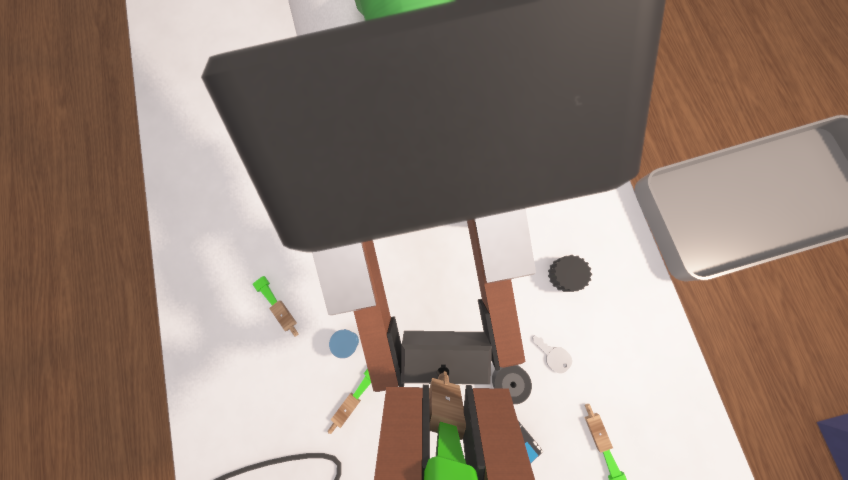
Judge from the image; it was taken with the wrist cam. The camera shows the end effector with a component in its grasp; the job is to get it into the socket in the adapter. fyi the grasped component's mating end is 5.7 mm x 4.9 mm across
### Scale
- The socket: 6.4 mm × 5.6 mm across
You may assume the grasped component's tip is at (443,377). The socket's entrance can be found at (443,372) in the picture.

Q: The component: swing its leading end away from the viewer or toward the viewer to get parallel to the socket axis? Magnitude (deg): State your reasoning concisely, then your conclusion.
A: Leading end at (443,377)
50 mm back along its center line: (448,445)
If it were straight, that would be at (453,455)
The difference has a component of 10.2 px toward the viewer
At about 2.98 px/mm, that's 10.2 / 2.98 = 3.4 mm
Its rear end leans asin(3.4 / 50) = 4° that way, so its leading end points away from the viewer
=> 4 degrees toward
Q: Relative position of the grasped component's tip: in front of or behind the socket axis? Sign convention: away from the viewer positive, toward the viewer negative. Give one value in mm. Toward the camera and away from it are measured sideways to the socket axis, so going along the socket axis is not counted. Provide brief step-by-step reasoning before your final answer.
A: Leading end at (443,377), socket at (443,372)
Gap along the axis ≈ 2.3 mm
Pushed straight in, it lands at (443,375)
Its miss has a component of 3.2 px away from the viewer
Scale that way ≈ 2.04 px/mm
Offset = 3.2 / 2.04 = 1.6 mm
=> 1.6
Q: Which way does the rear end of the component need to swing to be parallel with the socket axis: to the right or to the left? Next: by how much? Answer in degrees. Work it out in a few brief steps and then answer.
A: Leading end at (443,377)
50 mm back along its center line: (448,445)
If it were straight, that would be at (453,455)
The difference has a component of 3.2 px to the left
At about 3.16 px/mm, that's 3.2 / 3.16 = 1.0 mm
Its rear end leans asin(1.0 / 50) = 1° that way, so its leading end points to the right
=> 1 degree right
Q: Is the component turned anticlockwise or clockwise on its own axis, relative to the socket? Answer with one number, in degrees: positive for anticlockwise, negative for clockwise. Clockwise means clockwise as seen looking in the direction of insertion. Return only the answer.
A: -14
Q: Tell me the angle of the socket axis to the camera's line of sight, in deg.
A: 26
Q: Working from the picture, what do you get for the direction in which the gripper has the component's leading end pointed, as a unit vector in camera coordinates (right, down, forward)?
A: [0.02, -0.02, 1.00]
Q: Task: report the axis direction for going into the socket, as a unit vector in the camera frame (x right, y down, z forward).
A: [0.00, -0.08, 1.00]
